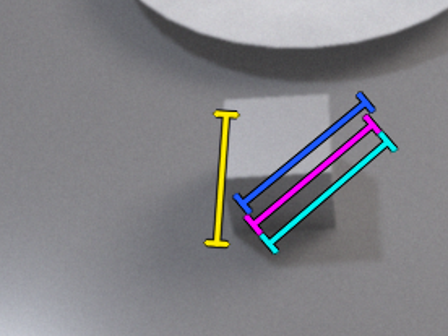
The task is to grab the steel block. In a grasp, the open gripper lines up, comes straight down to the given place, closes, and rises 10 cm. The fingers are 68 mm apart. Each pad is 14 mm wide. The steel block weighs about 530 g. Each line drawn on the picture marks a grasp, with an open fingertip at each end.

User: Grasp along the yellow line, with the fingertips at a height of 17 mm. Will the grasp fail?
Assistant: No
